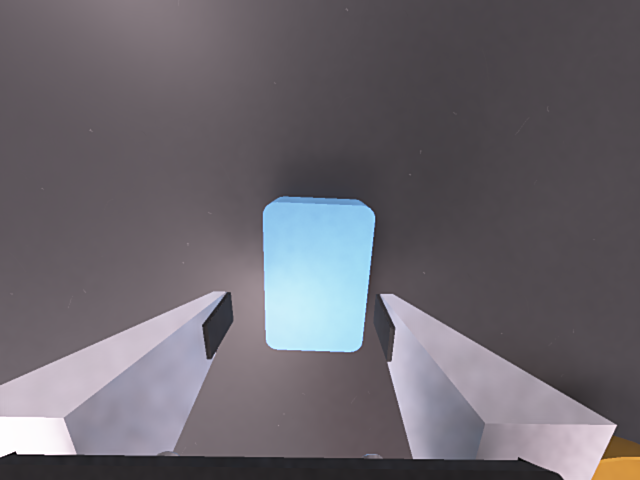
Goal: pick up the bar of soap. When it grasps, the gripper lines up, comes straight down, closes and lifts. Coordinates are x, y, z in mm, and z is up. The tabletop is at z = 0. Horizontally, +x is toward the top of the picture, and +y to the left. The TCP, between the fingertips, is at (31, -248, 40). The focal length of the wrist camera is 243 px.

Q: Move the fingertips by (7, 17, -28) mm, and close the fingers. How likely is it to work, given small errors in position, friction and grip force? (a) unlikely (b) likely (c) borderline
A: a

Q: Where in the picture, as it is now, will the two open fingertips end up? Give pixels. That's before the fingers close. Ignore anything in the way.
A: (219, 272) and (338, 274)

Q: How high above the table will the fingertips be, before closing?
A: 12 mm
